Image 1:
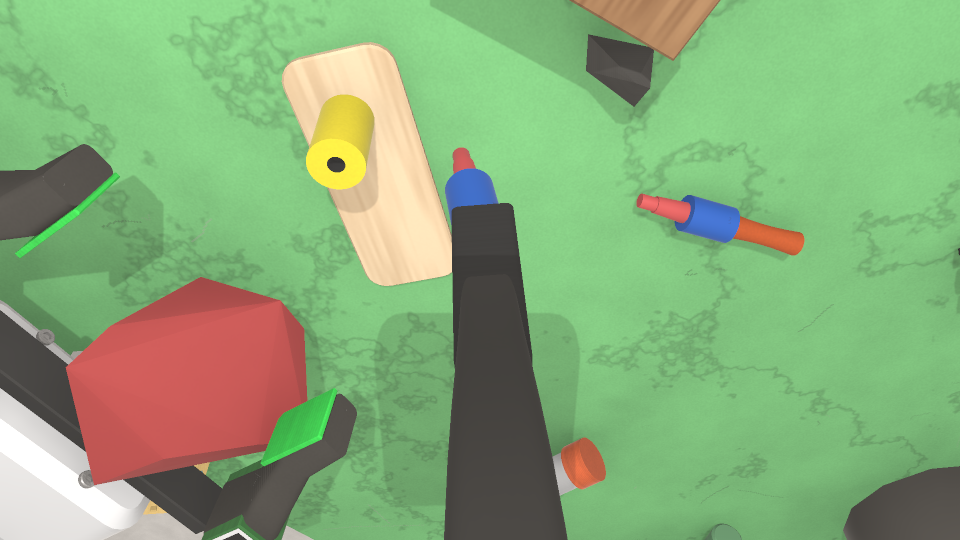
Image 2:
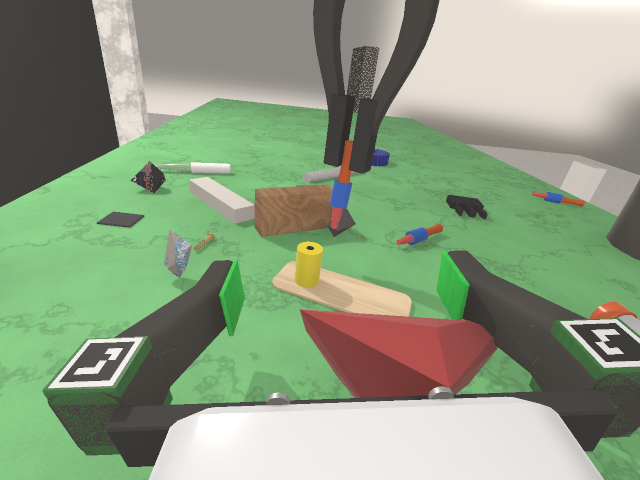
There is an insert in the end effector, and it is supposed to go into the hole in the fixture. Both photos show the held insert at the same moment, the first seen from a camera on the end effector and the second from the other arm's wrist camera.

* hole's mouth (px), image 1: (336, 164)
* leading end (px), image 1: (460, 154)
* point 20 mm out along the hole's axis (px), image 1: (323, 214)
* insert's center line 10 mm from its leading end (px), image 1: (466, 177)
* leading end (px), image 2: (333, 227)
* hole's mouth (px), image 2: (310, 248)
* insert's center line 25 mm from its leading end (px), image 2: (341, 189)
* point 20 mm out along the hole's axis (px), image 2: (313, 215)
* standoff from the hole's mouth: 0.7 mm
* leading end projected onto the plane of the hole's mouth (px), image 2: (333, 228)
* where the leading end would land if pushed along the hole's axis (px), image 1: (460, 152)
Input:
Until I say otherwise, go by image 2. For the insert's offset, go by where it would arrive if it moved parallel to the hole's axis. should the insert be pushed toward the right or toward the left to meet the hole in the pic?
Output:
toward the left
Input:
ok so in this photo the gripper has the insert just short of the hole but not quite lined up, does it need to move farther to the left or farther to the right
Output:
farther to the left
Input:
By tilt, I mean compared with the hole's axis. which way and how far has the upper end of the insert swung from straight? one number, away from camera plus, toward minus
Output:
+6°
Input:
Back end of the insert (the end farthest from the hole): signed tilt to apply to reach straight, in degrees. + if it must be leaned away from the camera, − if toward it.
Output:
-6°
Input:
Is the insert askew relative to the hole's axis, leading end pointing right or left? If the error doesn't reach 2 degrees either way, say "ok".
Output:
left
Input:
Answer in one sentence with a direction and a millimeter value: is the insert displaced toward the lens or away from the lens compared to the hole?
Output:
It is displaced 27.8 mm away from the lens.
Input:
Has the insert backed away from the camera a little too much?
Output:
Yes
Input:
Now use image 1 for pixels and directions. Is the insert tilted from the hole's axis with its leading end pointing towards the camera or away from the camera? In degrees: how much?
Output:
1 degree away
